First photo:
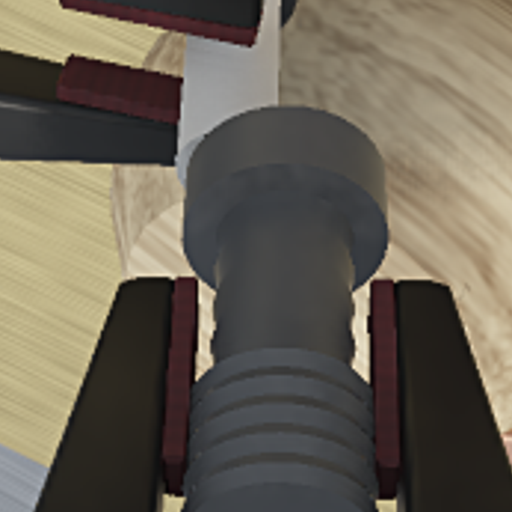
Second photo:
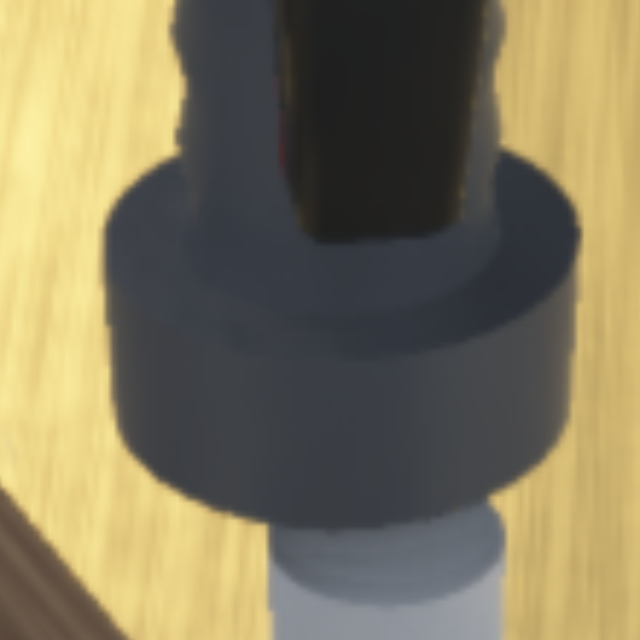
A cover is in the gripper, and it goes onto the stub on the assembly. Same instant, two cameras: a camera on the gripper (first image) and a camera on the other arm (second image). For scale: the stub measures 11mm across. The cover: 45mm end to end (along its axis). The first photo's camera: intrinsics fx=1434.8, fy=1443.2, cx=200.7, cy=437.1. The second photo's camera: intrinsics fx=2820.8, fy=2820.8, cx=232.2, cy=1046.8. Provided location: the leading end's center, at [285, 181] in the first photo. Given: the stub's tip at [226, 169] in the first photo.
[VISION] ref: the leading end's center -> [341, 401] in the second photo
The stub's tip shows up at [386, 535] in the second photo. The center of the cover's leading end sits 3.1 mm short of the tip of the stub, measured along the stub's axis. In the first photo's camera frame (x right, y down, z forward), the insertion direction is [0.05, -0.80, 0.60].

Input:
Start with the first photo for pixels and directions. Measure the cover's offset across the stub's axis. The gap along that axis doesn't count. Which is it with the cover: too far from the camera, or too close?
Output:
Too close to the camera, 1.4 mm.
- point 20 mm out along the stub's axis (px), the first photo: [218, 307]
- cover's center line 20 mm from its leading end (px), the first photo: [283, 323]
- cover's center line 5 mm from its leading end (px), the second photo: [340, 306]
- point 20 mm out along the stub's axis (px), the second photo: [388, 129]
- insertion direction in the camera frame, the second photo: [0.04, 0.70, 0.71]
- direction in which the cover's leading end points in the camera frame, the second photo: [0.04, 0.70, 0.71]
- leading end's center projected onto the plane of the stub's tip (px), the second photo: [341, 458]
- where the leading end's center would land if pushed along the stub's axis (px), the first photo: [285, 161]
